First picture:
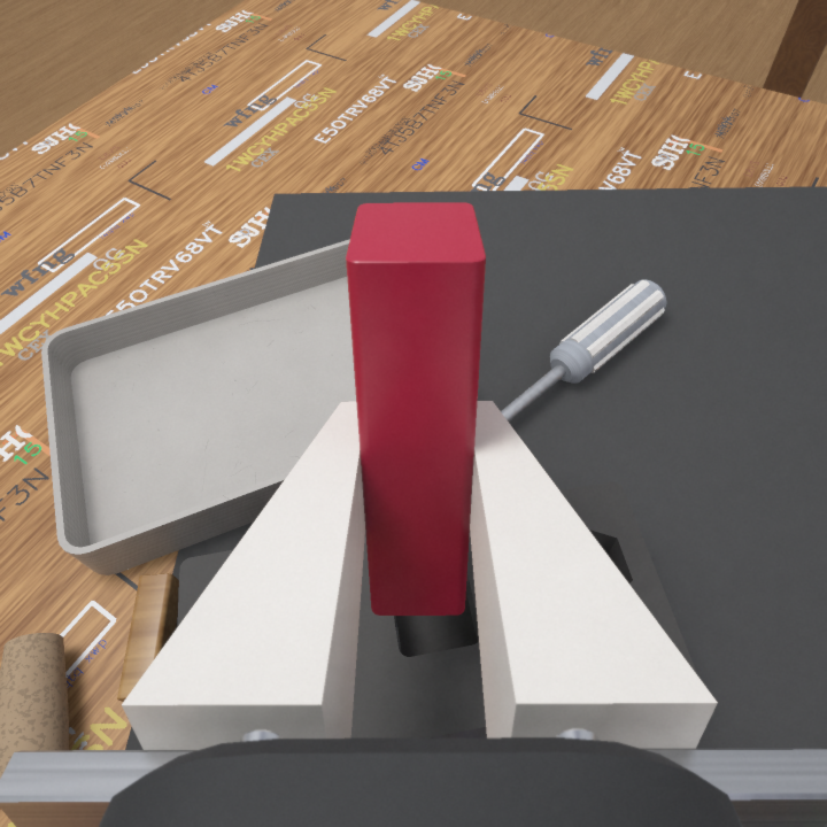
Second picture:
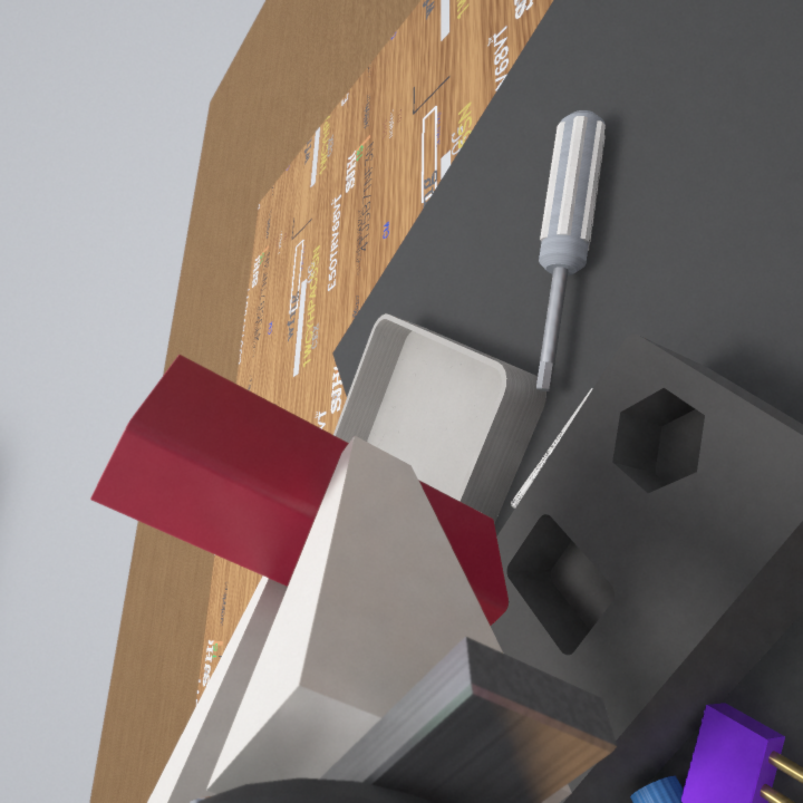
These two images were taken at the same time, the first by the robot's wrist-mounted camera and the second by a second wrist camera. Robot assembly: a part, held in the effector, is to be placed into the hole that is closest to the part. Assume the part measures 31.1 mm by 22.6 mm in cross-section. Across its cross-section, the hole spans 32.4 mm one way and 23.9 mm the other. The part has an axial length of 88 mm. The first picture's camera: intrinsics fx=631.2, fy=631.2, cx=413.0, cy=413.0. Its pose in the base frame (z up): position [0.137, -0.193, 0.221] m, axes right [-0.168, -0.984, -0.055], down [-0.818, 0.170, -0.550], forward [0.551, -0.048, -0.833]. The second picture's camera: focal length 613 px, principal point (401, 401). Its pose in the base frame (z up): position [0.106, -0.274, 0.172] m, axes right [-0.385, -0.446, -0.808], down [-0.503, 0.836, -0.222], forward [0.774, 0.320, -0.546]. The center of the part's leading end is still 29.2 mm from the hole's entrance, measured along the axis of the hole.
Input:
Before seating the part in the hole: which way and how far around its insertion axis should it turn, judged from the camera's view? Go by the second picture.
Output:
counterclockwise 9.0°

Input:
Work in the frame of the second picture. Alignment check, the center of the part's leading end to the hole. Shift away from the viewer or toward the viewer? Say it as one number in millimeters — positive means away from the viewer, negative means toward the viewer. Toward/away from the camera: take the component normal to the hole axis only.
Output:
-1

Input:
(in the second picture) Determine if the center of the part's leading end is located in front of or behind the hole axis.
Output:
Behind

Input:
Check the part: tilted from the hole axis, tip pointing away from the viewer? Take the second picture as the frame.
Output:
No

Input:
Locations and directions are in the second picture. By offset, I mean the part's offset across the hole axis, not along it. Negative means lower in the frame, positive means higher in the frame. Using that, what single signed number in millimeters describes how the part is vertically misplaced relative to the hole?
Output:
-3 mm

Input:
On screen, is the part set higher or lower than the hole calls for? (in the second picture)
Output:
lower

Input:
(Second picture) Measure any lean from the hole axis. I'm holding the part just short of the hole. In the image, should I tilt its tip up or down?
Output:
Up

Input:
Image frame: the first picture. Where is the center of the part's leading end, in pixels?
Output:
(417, 565)

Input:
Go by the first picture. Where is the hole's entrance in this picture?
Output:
(431, 595)

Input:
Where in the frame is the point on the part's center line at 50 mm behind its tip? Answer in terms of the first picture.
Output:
(416, 405)

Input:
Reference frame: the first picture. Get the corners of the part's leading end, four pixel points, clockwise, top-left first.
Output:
(377, 522), (458, 522), (465, 615), (370, 616)

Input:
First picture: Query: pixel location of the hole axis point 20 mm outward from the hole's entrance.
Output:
(429, 572)

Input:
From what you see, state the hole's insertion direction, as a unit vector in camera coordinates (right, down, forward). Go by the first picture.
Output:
[0.05, 0.55, 0.83]

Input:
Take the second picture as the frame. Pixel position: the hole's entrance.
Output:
(555, 581)

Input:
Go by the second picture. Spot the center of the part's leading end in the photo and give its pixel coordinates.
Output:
(473, 585)

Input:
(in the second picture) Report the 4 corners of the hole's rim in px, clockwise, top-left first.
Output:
(544, 509), (618, 593), (567, 660), (503, 571)

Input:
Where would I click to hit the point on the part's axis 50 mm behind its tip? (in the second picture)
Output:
(296, 499)

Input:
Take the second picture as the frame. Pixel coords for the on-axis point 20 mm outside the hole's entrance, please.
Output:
(503, 576)

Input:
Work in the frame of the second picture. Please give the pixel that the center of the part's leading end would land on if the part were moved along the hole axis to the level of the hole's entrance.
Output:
(552, 591)

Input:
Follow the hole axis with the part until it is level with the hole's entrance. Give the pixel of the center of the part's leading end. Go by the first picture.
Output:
(422, 600)
